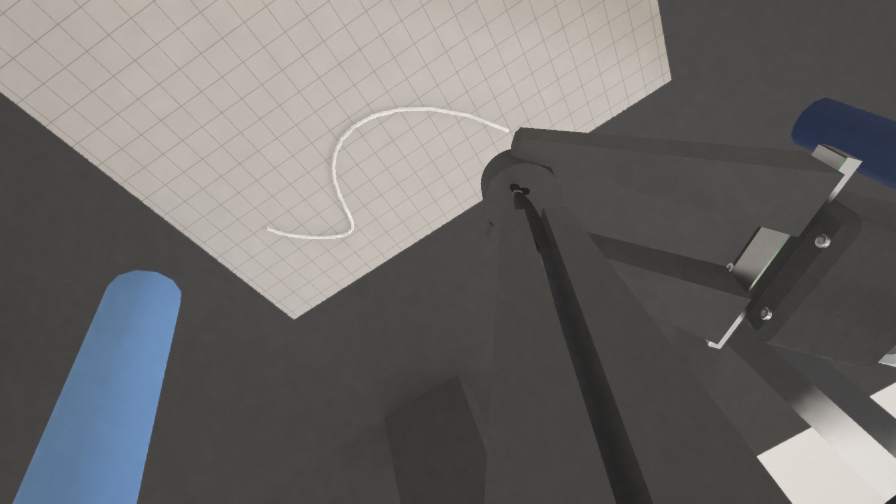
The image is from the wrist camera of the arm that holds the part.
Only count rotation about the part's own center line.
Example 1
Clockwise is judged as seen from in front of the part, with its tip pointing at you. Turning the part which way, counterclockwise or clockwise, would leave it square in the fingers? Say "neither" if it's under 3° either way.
clockwise

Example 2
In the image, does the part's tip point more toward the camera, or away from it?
away

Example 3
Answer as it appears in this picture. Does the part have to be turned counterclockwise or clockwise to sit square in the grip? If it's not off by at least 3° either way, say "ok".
counterclockwise
